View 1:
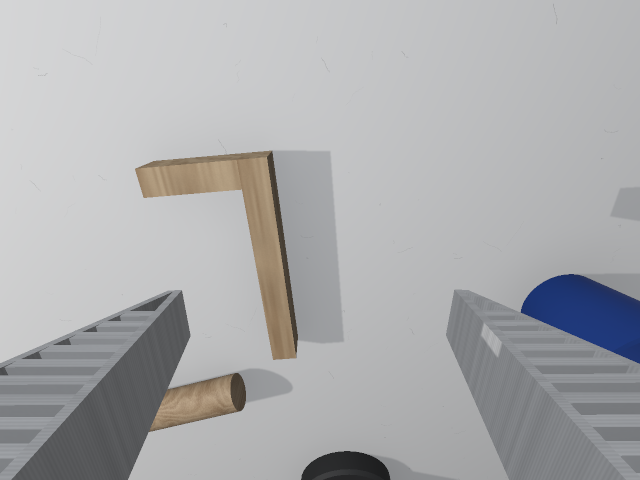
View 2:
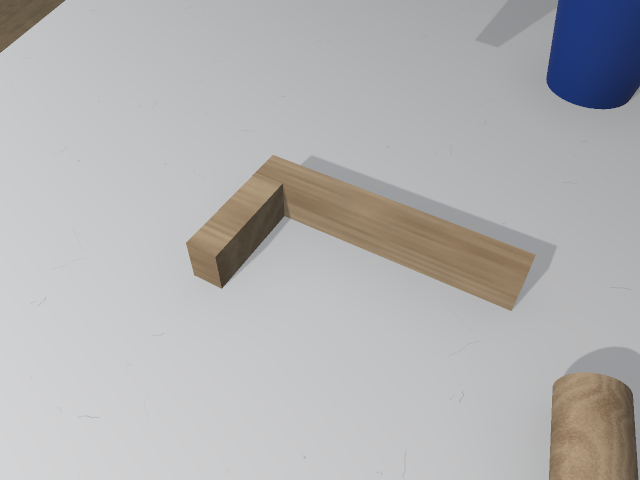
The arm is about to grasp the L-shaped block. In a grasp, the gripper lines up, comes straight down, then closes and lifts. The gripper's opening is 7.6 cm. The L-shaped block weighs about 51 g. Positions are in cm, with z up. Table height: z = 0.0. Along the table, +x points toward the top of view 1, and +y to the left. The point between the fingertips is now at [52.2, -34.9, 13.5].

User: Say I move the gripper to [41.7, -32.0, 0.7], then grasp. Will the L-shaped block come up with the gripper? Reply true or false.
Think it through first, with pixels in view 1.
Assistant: Open fingertips: [230, 328] and [330, 327]
Their height above the table: 0.7 cm
Way in: clear.
The fingers overlap it by 1.7 cm from their tips.
Width at the pads: 1.7 cm
Once gripped, the pads press on it head-on.
Weight: about 51 g
Center of mass: [252, 240], 7.7 cm horizontally from the middle of where it's gripped
The pads can hold that.
Answer: true

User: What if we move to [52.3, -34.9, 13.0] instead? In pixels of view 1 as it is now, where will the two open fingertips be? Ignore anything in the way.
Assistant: [190, 303] and [444, 302]

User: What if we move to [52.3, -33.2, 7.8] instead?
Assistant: [192, 235] and [364, 235]

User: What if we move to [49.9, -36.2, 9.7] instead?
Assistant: [258, 306] and [439, 306]

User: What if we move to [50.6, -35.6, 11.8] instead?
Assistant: [231, 324] and [445, 324]

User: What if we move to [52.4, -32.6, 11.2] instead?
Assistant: [144, 270] and [362, 270]

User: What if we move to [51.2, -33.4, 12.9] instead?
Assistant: [150, 329] and [390, 329]
